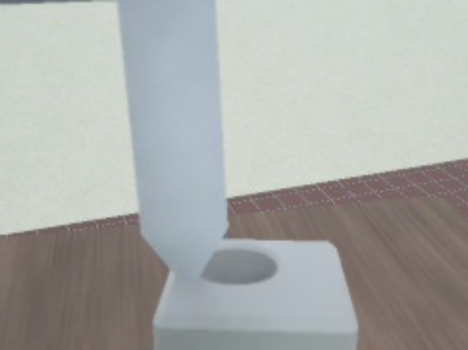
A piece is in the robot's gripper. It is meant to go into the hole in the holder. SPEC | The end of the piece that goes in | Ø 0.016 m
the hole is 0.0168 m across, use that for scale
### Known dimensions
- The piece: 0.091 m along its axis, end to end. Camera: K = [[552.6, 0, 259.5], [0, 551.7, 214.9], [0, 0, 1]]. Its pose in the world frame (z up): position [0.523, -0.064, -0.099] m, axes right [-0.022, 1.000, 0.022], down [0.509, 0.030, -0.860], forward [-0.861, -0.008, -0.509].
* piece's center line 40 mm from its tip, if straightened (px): (182, 58)
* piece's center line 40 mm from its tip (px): (171, 57)
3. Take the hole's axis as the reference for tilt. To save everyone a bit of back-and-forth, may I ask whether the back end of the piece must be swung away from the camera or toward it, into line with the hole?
Toward
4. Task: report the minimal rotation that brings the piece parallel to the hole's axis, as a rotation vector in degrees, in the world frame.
[-3, 4, -1]
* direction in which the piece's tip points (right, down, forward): [0.03, 0.95, 0.30]
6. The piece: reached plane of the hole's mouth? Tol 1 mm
yes
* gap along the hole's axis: 0.000 m
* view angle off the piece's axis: 66.5 degrees
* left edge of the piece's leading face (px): (177, 276)
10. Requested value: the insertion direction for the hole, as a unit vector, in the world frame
[0.15, 0.00, -0.99]
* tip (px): (188, 276)
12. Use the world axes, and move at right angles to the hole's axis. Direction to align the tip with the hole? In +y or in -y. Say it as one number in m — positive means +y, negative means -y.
0.009
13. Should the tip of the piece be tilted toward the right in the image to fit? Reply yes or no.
no
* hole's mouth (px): (236, 262)
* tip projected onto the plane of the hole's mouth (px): (188, 277)
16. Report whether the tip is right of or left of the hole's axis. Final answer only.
left
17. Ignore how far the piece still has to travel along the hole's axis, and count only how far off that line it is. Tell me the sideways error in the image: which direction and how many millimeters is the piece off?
Left, 9 mm
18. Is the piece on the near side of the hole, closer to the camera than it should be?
Yes
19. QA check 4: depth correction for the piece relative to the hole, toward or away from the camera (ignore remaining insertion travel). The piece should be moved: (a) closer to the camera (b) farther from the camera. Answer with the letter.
b
